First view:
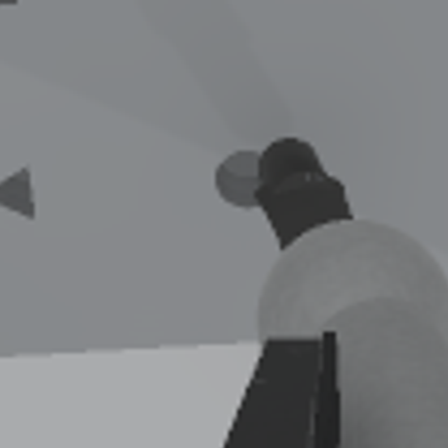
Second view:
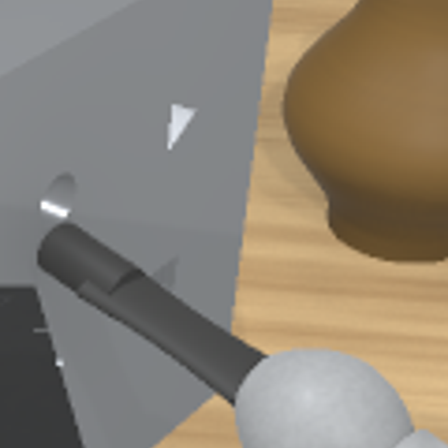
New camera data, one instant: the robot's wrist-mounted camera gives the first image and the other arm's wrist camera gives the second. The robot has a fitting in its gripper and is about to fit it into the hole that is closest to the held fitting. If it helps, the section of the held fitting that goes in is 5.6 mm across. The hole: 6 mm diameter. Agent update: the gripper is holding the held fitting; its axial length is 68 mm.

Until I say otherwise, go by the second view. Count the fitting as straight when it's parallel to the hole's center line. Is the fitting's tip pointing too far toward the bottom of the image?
No
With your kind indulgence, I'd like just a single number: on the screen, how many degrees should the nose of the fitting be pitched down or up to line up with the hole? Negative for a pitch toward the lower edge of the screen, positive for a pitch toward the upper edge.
-9°
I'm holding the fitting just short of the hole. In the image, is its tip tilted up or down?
Up
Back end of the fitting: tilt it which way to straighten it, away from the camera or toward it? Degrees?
Away from the camera, 3°
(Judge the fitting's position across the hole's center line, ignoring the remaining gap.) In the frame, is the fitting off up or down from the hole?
down
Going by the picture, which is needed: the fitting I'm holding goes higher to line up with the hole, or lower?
higher
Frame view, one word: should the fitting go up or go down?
up
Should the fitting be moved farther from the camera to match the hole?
Yes
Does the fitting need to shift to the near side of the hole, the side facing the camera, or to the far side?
far
